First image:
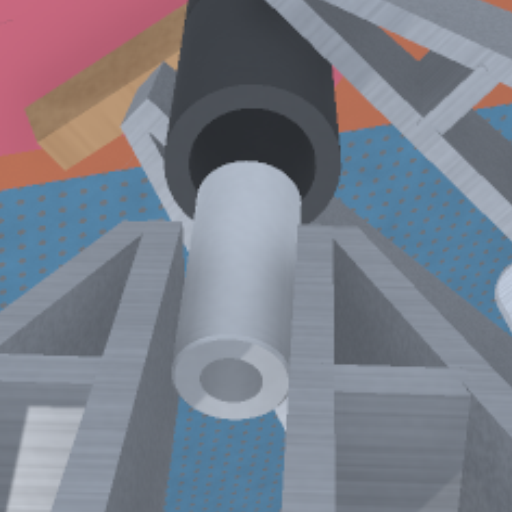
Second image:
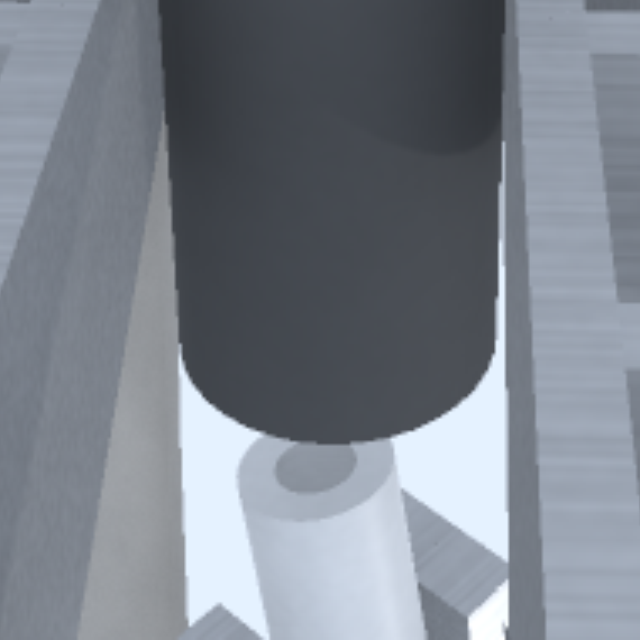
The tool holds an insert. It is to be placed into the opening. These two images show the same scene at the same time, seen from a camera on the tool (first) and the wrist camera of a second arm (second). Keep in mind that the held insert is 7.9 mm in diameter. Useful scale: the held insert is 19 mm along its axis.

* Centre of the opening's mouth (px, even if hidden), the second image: (338, 331)

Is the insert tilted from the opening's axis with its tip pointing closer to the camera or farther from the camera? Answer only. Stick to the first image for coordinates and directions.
Closer

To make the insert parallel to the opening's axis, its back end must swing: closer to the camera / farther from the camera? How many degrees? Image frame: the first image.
Closer, 8°
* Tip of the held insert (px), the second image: (315, 465)
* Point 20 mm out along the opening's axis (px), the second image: (343, 638)
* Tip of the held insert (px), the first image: (249, 203)
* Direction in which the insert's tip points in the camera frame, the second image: [-0.13, -0.92, -0.38]
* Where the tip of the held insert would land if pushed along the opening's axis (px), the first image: (250, 145)
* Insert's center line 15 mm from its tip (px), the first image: (235, 341)
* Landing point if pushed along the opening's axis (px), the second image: (312, 311)
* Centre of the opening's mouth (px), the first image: (252, 165)
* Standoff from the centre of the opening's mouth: 0.0096 m

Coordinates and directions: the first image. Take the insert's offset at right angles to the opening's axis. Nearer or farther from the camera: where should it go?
farther
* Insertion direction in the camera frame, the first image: [0.00, -0.53, 0.85]
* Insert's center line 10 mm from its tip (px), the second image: (345, 619)

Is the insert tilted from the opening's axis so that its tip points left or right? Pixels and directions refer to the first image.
Right

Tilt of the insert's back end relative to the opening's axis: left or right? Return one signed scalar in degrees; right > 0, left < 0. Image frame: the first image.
-2

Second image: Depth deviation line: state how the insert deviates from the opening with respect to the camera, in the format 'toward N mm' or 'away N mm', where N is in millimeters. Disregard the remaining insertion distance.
away 1.5 mm

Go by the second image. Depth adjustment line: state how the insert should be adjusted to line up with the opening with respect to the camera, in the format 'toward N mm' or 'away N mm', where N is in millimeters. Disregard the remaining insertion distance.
toward 1.5 mm
